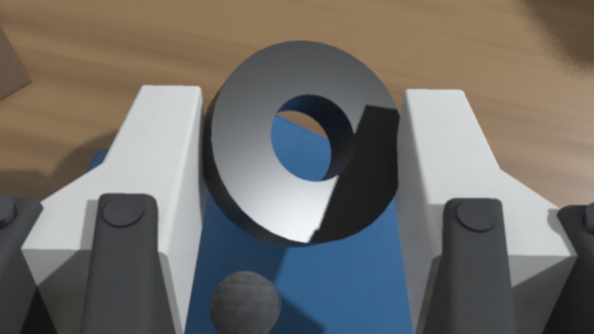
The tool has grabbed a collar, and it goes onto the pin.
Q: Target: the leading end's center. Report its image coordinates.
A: [292, 150]
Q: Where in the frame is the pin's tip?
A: [244, 306]
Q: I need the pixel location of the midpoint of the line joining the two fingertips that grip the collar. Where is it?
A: [301, 135]
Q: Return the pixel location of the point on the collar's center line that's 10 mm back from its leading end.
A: [313, 137]
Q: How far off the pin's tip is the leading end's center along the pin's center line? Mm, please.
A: Can't tell exactly from nearly end-on: roughly 7 to 20 mm. A side view would help.
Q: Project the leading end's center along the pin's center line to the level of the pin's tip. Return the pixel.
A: [293, 168]
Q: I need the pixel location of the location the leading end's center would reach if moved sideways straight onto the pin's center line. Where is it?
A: [235, 309]
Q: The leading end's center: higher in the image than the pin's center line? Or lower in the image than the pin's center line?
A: Higher
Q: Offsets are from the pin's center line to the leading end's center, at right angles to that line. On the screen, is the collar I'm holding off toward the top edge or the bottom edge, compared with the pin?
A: top
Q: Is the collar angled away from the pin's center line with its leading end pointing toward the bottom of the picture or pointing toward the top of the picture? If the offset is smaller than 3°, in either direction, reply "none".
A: none
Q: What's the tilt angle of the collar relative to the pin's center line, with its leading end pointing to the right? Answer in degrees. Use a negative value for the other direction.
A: -19
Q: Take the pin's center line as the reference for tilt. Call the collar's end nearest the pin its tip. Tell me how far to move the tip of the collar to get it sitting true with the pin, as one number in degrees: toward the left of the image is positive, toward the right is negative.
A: -19°
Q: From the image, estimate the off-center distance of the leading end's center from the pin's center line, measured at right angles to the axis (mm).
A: 26.8 mm
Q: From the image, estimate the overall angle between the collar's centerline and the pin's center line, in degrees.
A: 19°
